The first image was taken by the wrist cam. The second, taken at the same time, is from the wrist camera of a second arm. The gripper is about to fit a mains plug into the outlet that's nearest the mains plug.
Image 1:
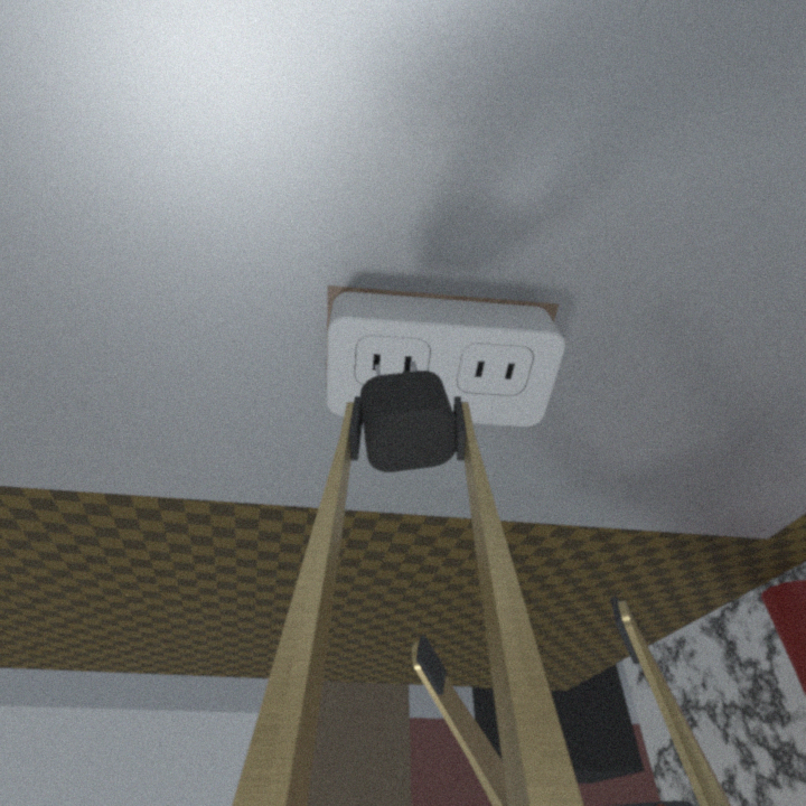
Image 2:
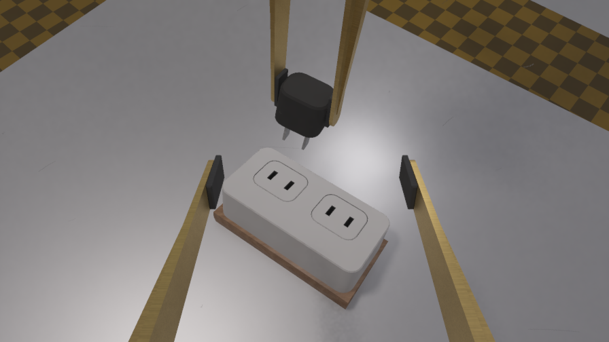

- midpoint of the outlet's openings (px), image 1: [392, 363]
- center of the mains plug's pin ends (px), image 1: [395, 370]
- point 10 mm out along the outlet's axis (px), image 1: [392, 376]
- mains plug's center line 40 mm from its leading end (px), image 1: [411, 440]
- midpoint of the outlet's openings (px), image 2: [280, 180]
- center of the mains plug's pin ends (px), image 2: [295, 141]
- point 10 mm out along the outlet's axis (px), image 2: [282, 169]
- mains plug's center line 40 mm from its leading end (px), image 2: [308, 91]
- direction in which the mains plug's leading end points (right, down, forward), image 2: [-0.20, 0.60, 0.77]
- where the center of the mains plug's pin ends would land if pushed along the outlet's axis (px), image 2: [291, 169]
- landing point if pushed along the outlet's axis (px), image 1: [393, 338]
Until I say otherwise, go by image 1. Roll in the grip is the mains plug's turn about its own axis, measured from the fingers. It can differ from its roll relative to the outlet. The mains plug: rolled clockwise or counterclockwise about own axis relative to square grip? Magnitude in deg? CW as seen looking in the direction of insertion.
counterclockwise, 3°
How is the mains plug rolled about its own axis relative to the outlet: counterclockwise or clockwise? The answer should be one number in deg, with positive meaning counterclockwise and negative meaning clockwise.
9
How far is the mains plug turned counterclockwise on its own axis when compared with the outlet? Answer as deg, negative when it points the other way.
9
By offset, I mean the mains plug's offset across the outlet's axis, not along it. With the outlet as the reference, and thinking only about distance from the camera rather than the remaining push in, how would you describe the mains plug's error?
Closer to the camera than the target
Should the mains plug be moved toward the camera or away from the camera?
away from the camera
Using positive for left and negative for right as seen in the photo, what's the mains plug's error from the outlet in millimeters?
-1.1 mm
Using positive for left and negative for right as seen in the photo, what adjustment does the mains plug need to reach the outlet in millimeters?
+1.1 mm
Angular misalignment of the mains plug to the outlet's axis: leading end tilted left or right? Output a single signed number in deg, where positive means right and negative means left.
-5
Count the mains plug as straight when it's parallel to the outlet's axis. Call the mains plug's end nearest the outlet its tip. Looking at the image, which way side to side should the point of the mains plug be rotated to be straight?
Right
